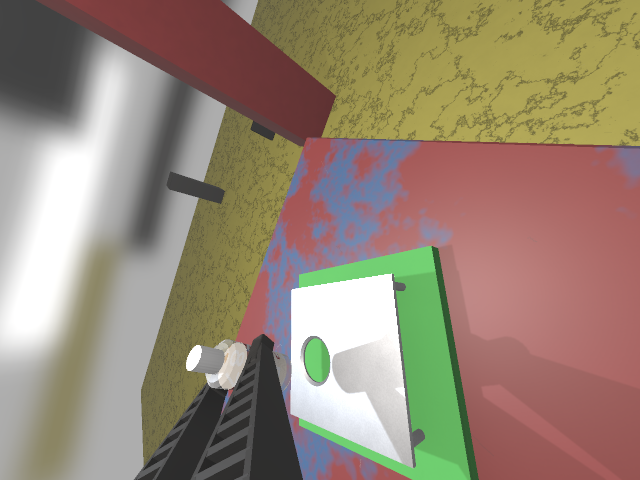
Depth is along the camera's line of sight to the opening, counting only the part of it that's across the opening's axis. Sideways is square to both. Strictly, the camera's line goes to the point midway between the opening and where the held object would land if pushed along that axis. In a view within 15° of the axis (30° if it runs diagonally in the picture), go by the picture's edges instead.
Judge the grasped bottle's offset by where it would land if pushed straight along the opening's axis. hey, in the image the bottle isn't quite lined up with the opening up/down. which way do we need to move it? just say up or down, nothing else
up

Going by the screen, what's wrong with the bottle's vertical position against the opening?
It's low

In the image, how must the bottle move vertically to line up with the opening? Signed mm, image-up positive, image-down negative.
+3.9 mm

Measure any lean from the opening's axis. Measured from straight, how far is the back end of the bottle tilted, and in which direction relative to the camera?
14°, toward the camera

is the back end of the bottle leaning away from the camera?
no

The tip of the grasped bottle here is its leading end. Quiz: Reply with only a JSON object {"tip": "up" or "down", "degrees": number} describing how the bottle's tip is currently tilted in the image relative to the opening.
{"tip": "down", "degrees": 14}
